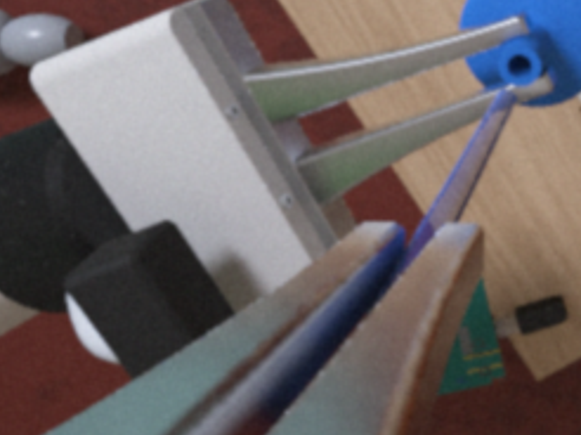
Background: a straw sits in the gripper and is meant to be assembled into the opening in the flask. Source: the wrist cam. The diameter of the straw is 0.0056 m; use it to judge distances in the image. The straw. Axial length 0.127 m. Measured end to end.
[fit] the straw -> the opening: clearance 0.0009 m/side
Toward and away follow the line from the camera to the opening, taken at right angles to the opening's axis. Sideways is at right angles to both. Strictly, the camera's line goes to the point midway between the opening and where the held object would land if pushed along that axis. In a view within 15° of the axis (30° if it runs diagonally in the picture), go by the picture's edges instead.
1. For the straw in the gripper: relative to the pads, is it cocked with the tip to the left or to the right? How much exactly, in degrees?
Left, 2°
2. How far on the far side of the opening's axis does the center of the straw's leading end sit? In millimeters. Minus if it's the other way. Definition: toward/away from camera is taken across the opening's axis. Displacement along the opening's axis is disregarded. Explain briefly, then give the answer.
Tip at (506, 98), opening at (519, 66)
Gap along the axis ≈ 26.6 mm
Pushed straight in, it lands at (519, 71)
Its miss has a component of 4.0 px further from the camera
Scale that way ≈ 3.15 px/mm
Offset = 4.0 / 3.15 = 1.3 mm
So: +1.3
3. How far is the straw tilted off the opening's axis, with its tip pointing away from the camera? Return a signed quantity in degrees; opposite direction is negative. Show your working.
If it were straight, the straw would be seen about 21° from end-on
It's seen about 18° from end-on
Its rear end leans 21 - 18 = 3° nearer to the camera, so its tip points further from the camera
So: +3
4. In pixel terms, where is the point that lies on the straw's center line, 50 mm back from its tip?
(471, 164)
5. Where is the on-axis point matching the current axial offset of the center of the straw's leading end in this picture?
(506, 93)
